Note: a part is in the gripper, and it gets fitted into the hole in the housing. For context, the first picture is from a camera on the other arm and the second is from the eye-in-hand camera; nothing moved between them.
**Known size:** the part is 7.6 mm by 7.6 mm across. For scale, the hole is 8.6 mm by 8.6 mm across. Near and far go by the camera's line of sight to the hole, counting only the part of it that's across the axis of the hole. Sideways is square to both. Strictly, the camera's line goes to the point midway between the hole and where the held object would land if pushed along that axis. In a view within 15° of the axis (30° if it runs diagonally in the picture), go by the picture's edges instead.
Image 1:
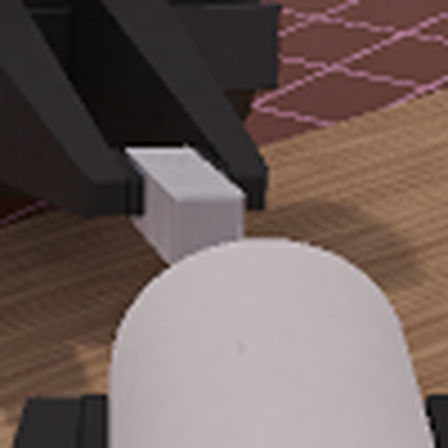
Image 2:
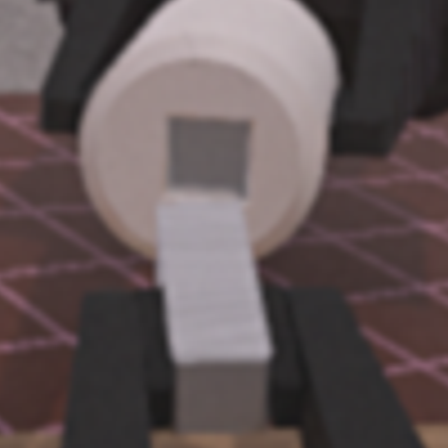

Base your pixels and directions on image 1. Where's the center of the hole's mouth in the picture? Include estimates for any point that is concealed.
(245, 361)
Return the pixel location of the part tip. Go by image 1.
(208, 231)
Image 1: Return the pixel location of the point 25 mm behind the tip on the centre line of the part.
(157, 180)
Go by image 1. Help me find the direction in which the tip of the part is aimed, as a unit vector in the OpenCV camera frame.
[0.20, 0.33, -0.92]
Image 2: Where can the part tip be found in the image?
(197, 237)
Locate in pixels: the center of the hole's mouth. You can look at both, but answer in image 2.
(207, 159)
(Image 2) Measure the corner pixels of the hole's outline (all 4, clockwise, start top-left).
(168, 117), (250, 123), (245, 202), (164, 195)
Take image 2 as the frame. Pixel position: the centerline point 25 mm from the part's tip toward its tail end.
(219, 390)
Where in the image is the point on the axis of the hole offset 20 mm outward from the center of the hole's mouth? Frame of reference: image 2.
(182, 213)
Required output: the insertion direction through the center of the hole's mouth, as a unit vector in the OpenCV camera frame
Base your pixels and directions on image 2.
[0.18, -0.31, 0.93]
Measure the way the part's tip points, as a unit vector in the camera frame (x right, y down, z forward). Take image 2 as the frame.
[-0.02, -0.50, 0.87]
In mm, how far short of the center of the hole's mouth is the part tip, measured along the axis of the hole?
27.2 mm
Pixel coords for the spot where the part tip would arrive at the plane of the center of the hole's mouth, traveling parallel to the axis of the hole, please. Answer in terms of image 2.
(228, 161)
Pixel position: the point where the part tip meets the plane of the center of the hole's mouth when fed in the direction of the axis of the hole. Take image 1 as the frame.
(220, 360)
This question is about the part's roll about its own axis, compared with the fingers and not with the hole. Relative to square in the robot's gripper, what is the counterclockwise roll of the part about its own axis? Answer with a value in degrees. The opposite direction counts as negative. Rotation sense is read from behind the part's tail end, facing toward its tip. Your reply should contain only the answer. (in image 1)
0
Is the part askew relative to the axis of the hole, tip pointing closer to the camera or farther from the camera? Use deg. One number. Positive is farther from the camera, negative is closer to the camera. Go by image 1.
-10
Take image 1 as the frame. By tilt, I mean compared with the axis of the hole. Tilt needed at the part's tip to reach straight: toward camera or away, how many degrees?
Away, 10°
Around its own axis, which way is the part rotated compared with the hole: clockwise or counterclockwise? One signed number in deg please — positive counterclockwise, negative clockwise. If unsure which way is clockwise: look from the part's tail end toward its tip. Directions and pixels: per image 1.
+2
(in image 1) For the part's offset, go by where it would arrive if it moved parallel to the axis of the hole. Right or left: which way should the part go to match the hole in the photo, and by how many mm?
Right, 2.3 mm
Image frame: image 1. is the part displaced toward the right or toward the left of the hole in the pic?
toward the left
